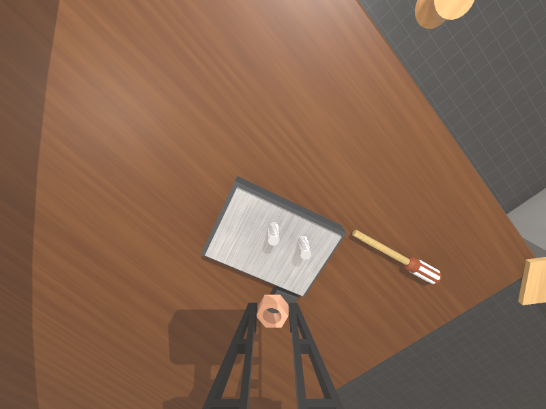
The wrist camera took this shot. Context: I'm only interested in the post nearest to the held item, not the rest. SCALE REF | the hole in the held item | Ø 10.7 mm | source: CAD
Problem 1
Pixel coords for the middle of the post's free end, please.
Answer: (273, 240)
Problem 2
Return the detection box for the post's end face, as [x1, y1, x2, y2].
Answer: [268, 235, 279, 245]
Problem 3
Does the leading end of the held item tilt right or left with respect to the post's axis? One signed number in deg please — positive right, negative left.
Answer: 6.9
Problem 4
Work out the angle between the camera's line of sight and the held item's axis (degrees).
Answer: 39.7
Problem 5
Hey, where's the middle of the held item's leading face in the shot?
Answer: (273, 305)
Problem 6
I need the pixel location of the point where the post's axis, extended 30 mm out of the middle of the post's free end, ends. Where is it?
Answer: (273, 260)
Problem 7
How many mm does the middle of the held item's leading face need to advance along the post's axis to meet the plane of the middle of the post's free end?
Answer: 77.0 mm
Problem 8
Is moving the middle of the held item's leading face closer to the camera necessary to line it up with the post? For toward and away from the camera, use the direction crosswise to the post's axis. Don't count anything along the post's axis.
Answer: Yes
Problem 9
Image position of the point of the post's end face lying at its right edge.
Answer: (279, 240)
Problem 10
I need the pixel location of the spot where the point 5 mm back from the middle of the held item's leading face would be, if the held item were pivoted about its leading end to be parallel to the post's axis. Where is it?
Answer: (273, 311)
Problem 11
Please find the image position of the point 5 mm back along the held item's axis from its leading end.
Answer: (272, 311)
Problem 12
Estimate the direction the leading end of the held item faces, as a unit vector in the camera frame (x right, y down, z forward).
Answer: [0.12, -0.33, 0.94]
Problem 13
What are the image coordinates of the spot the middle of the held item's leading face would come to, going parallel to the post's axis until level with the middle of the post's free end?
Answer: (273, 242)
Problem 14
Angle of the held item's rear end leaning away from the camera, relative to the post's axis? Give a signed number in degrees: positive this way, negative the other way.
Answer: -1.7
